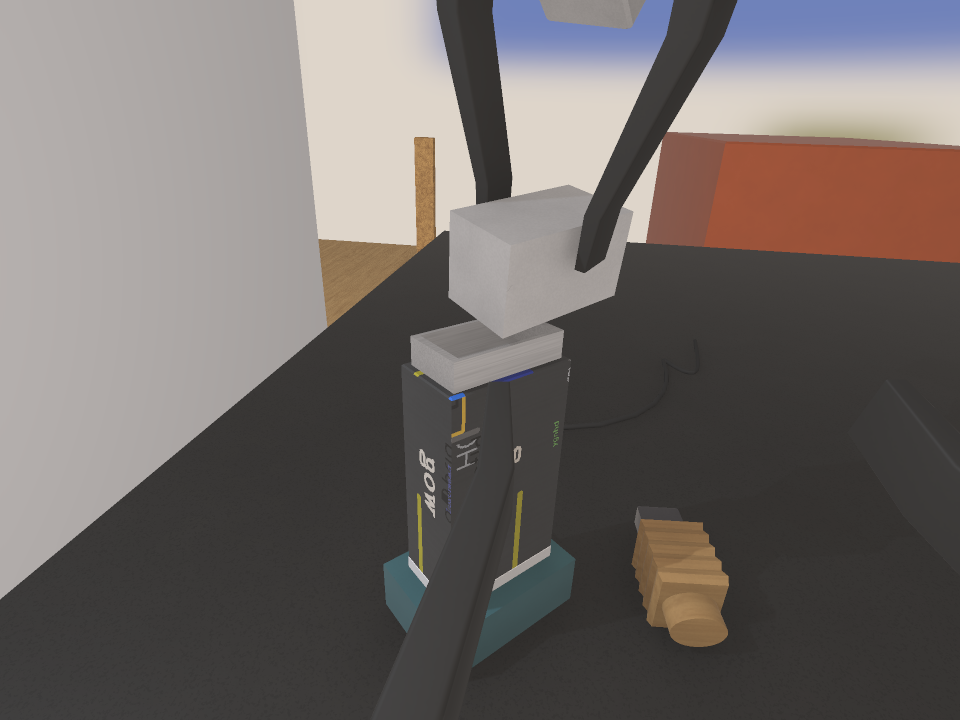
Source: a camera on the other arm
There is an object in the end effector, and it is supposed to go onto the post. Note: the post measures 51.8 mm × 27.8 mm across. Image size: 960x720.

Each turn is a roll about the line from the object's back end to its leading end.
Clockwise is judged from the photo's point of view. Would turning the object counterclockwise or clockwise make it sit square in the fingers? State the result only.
Counterclockwise
